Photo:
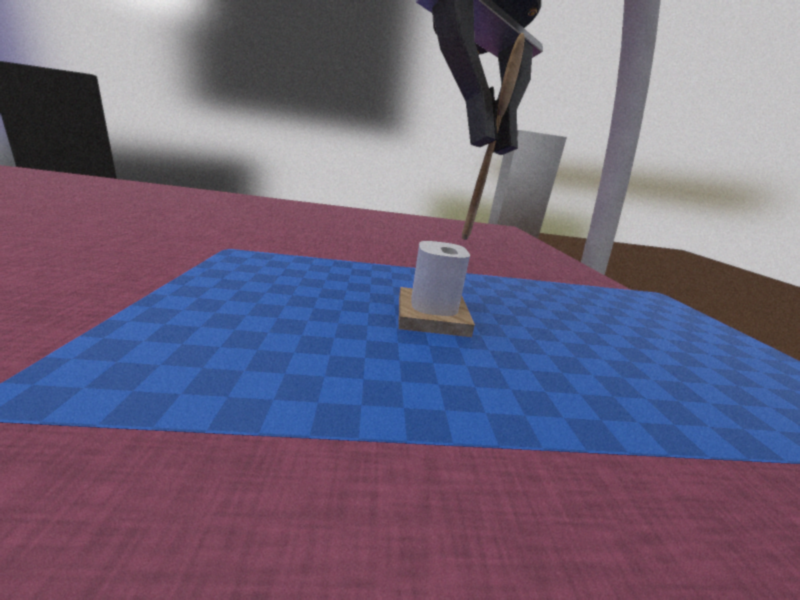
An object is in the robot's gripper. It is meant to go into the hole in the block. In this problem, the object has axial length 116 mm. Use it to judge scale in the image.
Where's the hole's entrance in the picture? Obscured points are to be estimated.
(449, 250)
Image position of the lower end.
(464, 239)
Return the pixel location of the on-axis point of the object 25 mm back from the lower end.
(475, 201)
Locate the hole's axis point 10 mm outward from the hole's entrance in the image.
(451, 236)
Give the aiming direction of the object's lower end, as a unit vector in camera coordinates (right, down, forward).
[-0.21, 0.91, 0.36]
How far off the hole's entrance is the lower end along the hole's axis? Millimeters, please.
10.5 mm
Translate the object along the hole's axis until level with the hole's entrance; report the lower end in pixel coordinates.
(461, 254)
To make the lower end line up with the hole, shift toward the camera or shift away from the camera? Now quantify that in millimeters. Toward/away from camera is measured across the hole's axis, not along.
Can't tell exactly from this view: somewhere between 6.0 mm toward and 7.0 mm away. I'd look again from closer, or from another side.
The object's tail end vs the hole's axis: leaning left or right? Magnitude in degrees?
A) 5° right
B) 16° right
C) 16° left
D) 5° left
A
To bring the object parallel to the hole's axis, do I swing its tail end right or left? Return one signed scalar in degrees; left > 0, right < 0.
5
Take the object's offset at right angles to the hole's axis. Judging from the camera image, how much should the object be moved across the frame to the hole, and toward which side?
8.9 mm toward the left
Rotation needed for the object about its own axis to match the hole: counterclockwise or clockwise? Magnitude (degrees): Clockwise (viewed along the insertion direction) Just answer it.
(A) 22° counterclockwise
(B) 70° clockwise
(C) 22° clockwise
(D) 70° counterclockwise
A
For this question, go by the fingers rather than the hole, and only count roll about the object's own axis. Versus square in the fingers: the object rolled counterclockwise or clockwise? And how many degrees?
29° counterclockwise
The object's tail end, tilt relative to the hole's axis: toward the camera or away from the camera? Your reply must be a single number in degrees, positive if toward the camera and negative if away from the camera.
-3
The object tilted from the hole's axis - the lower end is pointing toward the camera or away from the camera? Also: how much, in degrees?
3° toward
